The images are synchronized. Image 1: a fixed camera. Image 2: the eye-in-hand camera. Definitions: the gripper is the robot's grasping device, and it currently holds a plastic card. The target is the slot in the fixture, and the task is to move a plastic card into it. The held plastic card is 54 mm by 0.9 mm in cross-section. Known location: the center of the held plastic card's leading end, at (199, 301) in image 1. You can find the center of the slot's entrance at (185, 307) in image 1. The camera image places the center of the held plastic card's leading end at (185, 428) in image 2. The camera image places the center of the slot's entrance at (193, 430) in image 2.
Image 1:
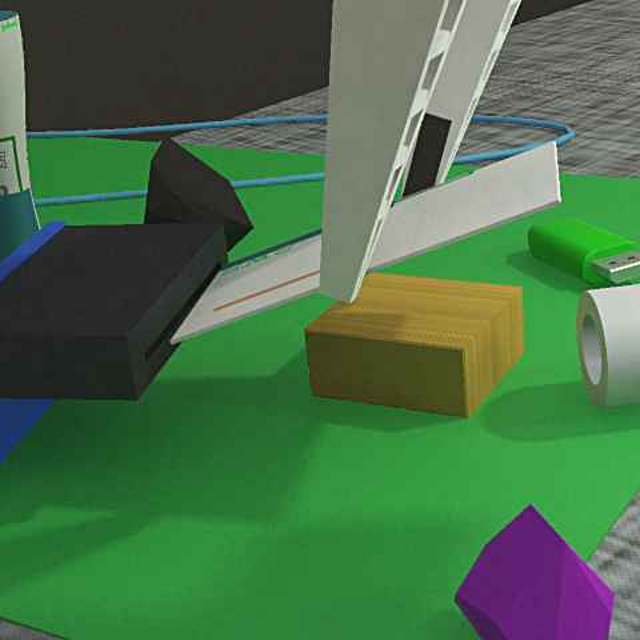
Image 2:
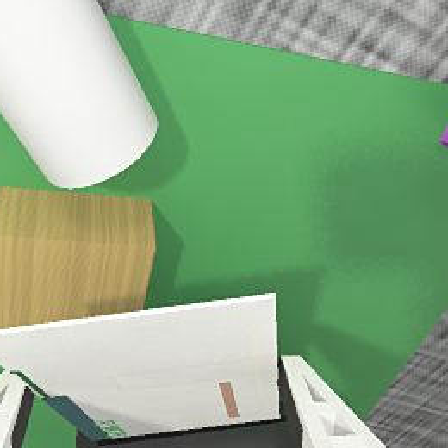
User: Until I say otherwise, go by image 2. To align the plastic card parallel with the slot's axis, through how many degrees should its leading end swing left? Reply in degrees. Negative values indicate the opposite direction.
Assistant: +6
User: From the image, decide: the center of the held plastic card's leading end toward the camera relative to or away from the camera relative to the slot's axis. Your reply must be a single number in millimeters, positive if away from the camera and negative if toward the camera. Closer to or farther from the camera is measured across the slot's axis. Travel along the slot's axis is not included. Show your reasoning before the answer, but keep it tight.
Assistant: Image 2: leading end at (185, 428), slot at (193, 430)
Image 1: leading end at (199, 301), slot at (185, 307)
Let g be the gap along the axis, d the offset away from image 2's camera, and s the offset to the right in image 2
s ≈ -2.3 mm
In image 2 it looks 0.9 mm out along the axis: 0.52 g + 0.85 d + 0.01 s = 0.9
In image 1 it looks 3.1 mm out along the axis: 0.94 g + 0.13 d - 0.31 s = 3.1
Solving: g = 2.6 mm, d = -0.5 mm
Answer: -0.5
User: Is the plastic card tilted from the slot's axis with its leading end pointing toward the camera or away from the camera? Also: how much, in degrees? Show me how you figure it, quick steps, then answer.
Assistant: Leading end at (185, 428)
50 mm back along its center line: (154, 376)
If it were straight, that would be at (171, 312)
The difference has a component of 53.9 px toward the camera
At about 3.49 px/mm, that's 53.9 / 3.49 = 15.4 mm
Its tail end leans asin(15.4 / 50) = 18° that way, so its leading end points away from the camera
Answer: Away, 18°
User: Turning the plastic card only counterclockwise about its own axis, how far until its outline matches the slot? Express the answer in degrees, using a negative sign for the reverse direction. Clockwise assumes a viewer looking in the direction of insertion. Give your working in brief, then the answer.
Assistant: Across its leading end, its midline runs from (96, 438) to (274, 417)
Matched to the slot, that would run from (97, 443) to (273, 412)
So it's rolled about 3° clockwise
Answer: +3
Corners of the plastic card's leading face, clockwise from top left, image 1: (222, 266), (223, 270), (172, 342), (171, 338)
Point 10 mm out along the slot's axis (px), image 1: (227, 307)
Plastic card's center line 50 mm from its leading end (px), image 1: (400, 227)
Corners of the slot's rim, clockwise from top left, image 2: (98, 440), (285, 415), (287, 421), (98, 446)
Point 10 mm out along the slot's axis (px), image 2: (191, 411)
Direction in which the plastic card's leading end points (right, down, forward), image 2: [0.12, 0.48, 0.87]
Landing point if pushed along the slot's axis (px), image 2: (185, 433)
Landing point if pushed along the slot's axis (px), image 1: (188, 301)
